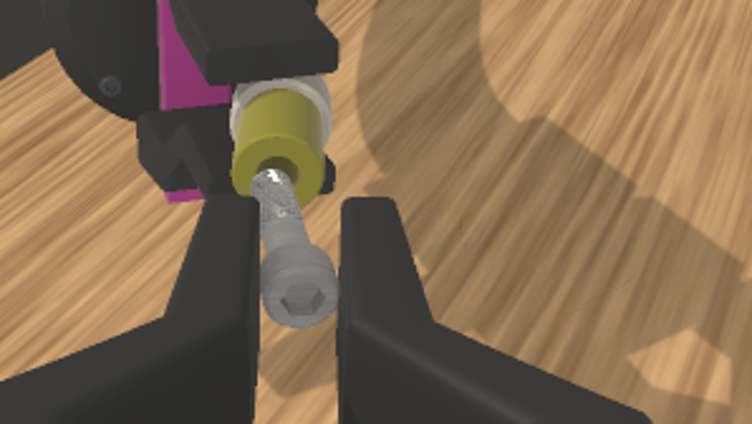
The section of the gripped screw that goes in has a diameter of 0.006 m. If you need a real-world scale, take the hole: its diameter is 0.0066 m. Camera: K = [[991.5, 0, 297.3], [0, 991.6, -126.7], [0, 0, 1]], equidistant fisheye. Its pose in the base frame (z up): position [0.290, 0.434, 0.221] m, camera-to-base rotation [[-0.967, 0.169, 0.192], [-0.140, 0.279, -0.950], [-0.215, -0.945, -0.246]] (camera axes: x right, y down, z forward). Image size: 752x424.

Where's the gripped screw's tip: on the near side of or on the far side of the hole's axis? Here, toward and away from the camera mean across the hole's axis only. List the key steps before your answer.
Tip at [270, 186], hole at [277, 175]
Gap along the axis ≈ 8.5 mm
Pushed straight in, it lands at [272, 158]
Its miss has a component of 16.5 px to the near side
Scale that way ≈ 5.82 px/mm
Offset = 16.5 / 5.82 = 2.8 mm
Answer: Near side

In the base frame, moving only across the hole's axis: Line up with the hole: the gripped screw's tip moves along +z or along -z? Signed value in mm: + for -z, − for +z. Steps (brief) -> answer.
Move right ≈ 0.9 mm, along [-0.95, -0.12, -0.28]
Move to the far side ≈ 2.8 mm, along [0.27, 0.09, -0.96]
z: 0.9 × -0.28 + 2.8 × -0.96 = -2.9 mm
Answer: 2.9

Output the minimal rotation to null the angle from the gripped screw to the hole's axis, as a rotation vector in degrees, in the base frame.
[1, 1, -10]

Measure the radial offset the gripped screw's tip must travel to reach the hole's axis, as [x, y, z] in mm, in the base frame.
[-0.1, 0.2, -3.0]

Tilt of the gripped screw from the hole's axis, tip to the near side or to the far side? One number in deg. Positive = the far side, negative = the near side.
1

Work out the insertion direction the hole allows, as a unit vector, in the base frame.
[0.14, -0.99, -0.06]

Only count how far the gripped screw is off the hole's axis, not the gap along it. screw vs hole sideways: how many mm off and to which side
0.9 mm, left

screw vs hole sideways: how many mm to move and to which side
0.9 mm, right
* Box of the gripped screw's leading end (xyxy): [250, 168, 290, 204]
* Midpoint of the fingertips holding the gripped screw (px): [299, 276]
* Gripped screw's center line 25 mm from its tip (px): [298, 284]
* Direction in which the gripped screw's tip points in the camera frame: [-0.16, -0.18, 0.97]
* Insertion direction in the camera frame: [0.01, -0.20, 0.98]
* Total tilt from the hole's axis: 10°
